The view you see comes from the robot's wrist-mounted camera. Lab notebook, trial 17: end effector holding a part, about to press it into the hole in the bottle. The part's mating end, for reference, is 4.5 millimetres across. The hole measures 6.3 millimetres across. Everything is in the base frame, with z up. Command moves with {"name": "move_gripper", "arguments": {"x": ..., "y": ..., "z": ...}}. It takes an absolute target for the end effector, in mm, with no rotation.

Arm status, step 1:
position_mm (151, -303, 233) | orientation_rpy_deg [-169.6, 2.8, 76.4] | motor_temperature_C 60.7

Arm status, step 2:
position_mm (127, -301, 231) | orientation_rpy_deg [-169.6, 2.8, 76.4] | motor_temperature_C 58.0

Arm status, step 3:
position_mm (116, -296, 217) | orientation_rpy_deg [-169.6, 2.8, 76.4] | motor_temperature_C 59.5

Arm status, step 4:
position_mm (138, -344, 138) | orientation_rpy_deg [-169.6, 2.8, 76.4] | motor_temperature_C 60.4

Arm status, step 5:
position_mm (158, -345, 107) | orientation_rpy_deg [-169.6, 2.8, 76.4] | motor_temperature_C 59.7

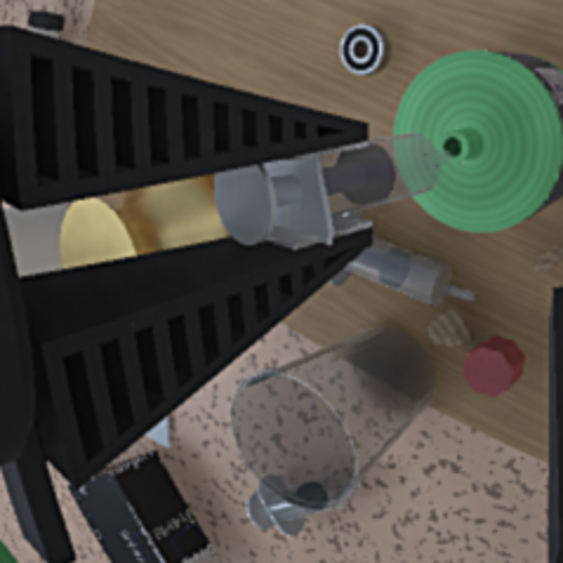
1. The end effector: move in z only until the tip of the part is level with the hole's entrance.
{"name": "move_gripper", "arguments": {"x": 158, "y": -345, "z": 98}}
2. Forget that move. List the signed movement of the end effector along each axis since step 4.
(20, -1, -31)
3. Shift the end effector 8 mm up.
{"name": "move_gripper", "arguments": {"x": 158, "y": -345, "z": 115}}
